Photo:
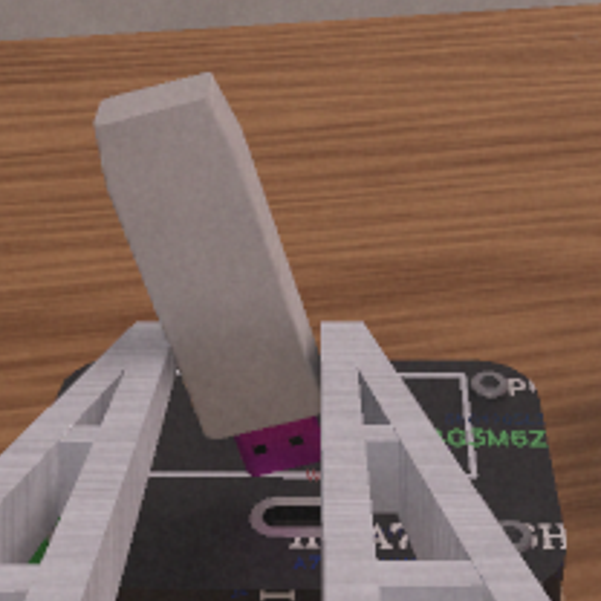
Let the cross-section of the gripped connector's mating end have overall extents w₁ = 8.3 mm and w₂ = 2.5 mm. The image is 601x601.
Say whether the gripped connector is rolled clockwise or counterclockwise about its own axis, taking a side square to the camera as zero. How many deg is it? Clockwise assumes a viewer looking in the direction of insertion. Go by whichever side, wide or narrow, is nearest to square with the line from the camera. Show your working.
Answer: Across its leading end, its midline runs from [248, 472] to [328, 452]
Square to the camera, that would run from [249, 479] to [326, 445]
So it's rolled about 15° clockwise
So: 15° clockwise
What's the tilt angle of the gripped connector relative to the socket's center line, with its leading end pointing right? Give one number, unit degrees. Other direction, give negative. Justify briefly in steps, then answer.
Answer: Leading end at [288, 462]
30 mm back along its center line: [194, 209]
If it were straight, that would be at [290, 201]
The difference has a component of 96.5 px left
At about 11.15 px/mm, that's 96.5 / 11.15 = 8.7 mm
Its back end leans asin(8.7 / 30) = 17° that way, so its leading end points right
So: +17
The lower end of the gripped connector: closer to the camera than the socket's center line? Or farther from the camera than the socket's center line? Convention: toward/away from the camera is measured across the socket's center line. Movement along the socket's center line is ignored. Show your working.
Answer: Leading end at [288, 462], socket at [306, 517]
Gap along the axis ≈ 4.0 mm
Pushed straight in, it lands at [287, 494]
Its miss has a component of 23.4 px farther from the camera
Scale that way ≈ 7.4 px/mm
Offset = 23.4 / 7.4 = 3.2 mm
So: Farther
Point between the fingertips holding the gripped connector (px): [249, 342]
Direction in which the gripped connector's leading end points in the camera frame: [0.25, 0.89, 0.38]
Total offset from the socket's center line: 3.7 mm
